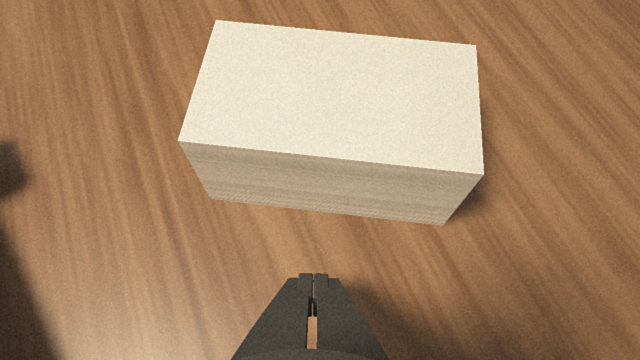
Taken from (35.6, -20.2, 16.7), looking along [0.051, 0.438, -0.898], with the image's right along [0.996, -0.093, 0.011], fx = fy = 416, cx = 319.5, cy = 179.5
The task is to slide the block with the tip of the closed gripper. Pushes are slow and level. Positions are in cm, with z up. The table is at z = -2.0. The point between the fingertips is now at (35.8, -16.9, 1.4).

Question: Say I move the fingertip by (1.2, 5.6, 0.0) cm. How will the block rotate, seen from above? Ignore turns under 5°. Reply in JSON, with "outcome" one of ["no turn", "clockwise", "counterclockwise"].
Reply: {"outcome": "no turn"}
